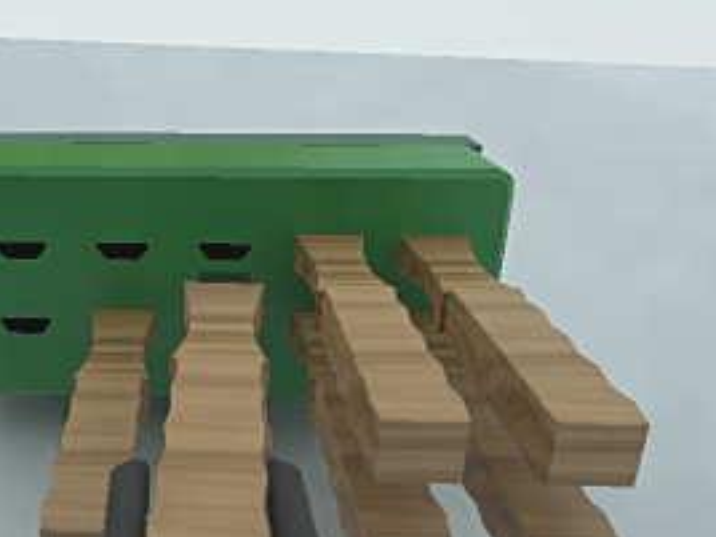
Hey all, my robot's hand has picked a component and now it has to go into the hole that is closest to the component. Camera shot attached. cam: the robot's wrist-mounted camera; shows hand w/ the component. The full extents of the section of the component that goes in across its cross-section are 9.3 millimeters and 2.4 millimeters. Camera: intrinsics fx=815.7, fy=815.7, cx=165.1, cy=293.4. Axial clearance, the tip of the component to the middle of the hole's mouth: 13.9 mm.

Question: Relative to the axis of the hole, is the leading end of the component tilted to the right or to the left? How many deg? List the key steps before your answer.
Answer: Leading end at (225, 277)
50 mm back along its center line: (216, 417)
If it were straight, that would be at (240, 423)
The difference has a component of 23.5 px to the left
At about 8.1 px/mm, that's 23.5 / 8.1 = 2.9 mm
Its tail end leans asin(2.9 / 50) = 3° that way, so its leading end points to the right
Final answer: right, 3 degrees
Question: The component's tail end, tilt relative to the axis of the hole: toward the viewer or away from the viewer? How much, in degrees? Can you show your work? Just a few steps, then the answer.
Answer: Leading end at (225, 277)
50 mm back along its center line: (216, 417)
If it were straight, that would be at (240, 423)
The difference has a component of 8.2 px toward the viewer
At about 7.02 px/mm, that's 8.2 / 7.02 = 1.2 mm
Its tail end leans asin(1.2 / 50) = 1° that way, so its leading end points away from the viewer
Final answer: toward, 1 degree
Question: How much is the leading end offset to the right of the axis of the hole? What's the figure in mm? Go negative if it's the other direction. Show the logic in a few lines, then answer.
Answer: Leading end at (225, 277), hole at (224, 252)
Gap along the axis ≈ 13.9 mm
Pushed straight in, it lands at (222, 252)
Its miss has a component of 2.6 px to the left
Scale that way ≈ 5.11 px/mm
Offset = 2.6 / 5.11 = 0.5 mm
Final answer: -0.5
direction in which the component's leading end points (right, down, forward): [0.09, -0.36, 0.93]
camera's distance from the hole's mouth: 16.1 cm
